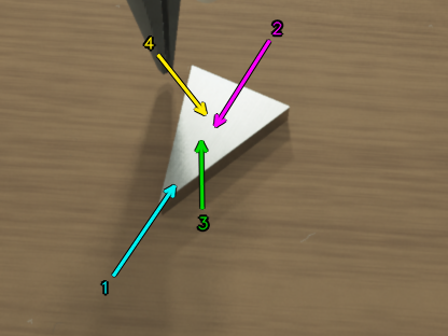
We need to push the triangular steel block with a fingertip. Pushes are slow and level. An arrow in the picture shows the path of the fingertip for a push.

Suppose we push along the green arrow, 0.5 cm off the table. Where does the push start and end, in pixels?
From [202, 207] to [201, 142]

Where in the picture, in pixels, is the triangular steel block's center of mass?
[215, 128]

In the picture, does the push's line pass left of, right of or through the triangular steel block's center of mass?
Left of it

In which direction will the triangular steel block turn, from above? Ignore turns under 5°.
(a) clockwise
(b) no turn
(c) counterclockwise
a
